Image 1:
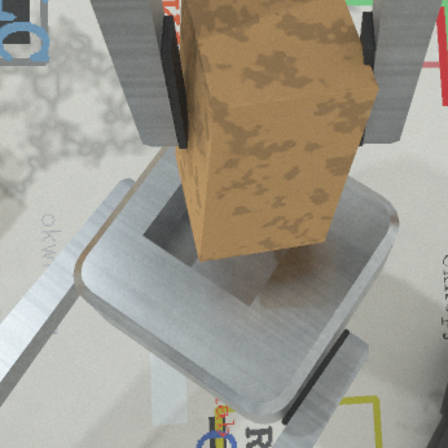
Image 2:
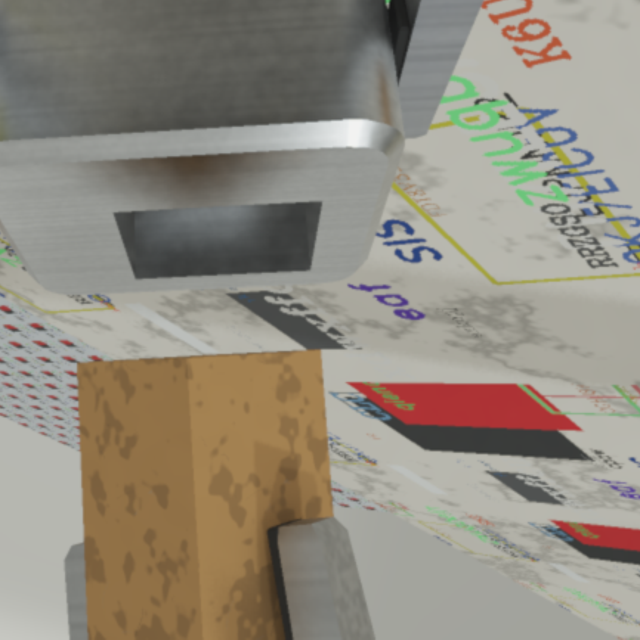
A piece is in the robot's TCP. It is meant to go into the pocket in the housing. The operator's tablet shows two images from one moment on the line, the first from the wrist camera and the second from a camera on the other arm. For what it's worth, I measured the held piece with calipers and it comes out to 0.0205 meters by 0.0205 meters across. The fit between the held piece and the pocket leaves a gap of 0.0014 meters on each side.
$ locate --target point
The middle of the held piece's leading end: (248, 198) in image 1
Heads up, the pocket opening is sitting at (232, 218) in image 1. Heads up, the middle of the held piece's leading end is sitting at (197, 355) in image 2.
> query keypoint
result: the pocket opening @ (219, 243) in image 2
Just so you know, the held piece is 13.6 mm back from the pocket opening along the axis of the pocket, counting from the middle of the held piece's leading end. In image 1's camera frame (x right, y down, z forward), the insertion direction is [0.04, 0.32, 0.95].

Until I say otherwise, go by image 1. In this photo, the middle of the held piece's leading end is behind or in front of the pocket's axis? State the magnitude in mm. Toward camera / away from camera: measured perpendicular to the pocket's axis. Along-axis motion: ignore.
In front, 1.5 mm
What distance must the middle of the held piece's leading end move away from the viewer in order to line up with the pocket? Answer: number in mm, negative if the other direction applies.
1.5
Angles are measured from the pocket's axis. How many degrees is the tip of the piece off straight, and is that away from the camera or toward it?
11.3°, toward the camera
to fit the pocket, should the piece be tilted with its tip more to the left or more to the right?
right
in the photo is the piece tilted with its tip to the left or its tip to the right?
left
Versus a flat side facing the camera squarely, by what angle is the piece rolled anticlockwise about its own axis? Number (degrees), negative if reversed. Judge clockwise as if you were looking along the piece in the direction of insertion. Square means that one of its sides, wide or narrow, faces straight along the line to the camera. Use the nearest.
21.8
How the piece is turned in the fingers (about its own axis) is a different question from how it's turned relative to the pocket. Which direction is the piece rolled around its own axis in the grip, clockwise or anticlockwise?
Anticlockwise
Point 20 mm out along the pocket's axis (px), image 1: (225, 179)
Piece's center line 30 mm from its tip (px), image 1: (269, 81)
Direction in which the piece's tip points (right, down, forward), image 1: [-0.10, 0.51, 0.85]
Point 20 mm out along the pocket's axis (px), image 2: (228, 407)
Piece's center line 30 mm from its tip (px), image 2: (212, 621)
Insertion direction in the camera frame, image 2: [-0.02, -0.92, 0.39]
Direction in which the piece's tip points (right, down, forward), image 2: [-0.05, -0.99, 0.14]
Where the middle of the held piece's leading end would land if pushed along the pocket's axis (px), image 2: (193, 248)
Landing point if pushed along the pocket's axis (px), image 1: (251, 222)
